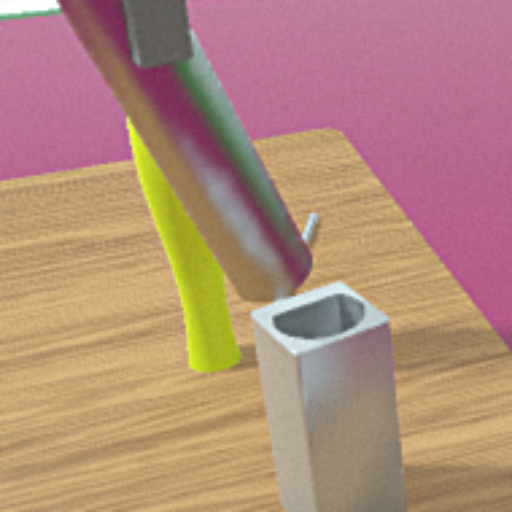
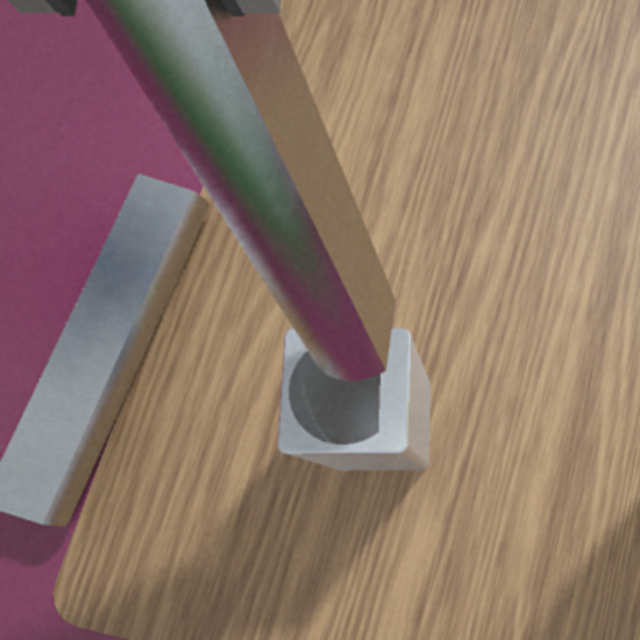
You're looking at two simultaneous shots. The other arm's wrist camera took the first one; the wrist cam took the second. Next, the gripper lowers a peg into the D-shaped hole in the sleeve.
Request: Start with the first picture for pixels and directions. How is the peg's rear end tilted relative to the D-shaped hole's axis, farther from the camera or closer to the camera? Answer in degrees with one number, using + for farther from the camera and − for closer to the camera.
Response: -17
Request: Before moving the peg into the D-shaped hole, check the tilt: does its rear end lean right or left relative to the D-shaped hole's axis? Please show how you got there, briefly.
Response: Tip at (273, 271)
50 mm back along its center line: (188, 125)
If it were straight, that would be at (246, 83)
The difference has a component of 60.2 px left
At about 4.47 px/mm, that's 60.2 / 4.47 = 13.5 mm
Its rear end leans asin(13.5 / 50) = 16° that way, so its tip points right
So: Left
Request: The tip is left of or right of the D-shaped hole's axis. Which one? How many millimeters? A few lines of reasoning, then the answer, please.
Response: Tip at (273, 271), D-shaped hole at (319, 315)
Gap along the axis ≈ 13.6 mm
Pushed straight in, it lands at (279, 317)
Its miss has a component of 39.2 px left
Scale that way ≈ 3.91 px/mm
Offset = 39.2 / 3.91 = 10.0 mm
So: Left, 10.0 mm
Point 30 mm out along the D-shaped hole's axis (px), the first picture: (305, 210)
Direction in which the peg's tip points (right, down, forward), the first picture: [0.22, 0.66, 0.72]
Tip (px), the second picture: (361, 335)
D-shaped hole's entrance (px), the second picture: (345, 388)
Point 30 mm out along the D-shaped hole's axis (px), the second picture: (313, 360)
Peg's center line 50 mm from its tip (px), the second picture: (264, 142)
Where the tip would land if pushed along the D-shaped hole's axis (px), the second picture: (371, 350)
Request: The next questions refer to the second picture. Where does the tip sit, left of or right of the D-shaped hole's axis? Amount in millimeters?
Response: Right, 5.4 mm
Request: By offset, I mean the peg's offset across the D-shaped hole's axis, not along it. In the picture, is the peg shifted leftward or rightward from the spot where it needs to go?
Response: It's shifted rightward.
